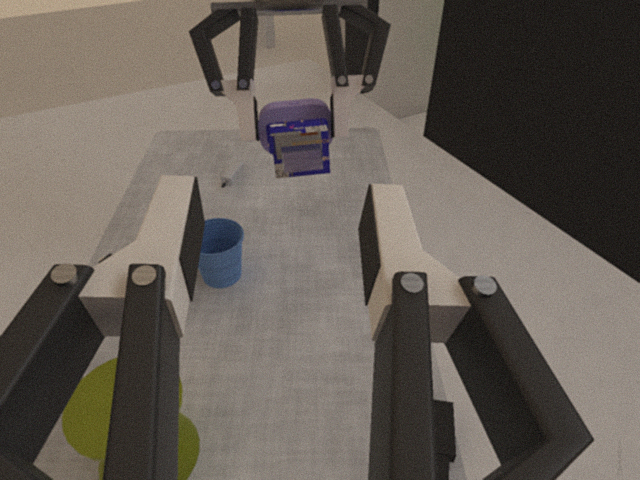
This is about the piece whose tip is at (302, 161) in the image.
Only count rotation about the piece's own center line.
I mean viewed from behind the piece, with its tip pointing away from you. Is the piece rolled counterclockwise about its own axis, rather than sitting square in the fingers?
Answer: no
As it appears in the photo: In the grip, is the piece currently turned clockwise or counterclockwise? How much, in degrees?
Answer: counterclockwise, 3°
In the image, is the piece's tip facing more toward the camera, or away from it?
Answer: toward
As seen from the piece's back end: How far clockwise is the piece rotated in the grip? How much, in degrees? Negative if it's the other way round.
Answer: +3
